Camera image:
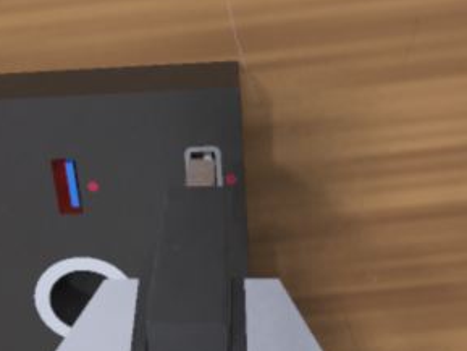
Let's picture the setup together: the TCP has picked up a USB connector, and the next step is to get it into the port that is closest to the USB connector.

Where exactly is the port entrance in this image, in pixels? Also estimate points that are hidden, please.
[204, 180]
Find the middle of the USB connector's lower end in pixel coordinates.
[201, 190]
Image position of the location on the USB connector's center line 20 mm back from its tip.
[197, 249]
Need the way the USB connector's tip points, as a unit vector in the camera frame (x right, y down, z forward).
[0.01, -0.45, 0.89]
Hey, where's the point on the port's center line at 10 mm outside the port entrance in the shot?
[202, 203]
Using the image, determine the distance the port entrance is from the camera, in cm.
15.5 cm
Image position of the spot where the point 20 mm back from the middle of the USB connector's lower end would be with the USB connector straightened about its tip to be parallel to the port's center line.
[197, 249]
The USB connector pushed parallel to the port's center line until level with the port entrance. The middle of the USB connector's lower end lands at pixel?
[205, 150]
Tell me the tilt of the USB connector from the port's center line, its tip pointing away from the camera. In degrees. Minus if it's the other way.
0
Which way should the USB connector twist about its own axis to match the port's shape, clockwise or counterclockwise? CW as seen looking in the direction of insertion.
Counterclockwise
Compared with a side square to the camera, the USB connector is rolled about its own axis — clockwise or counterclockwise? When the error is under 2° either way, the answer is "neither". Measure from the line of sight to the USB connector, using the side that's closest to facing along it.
Counterclockwise
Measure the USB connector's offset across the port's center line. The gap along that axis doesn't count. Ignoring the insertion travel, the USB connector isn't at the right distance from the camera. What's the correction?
Move it farther from the camera.
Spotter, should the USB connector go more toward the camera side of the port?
No
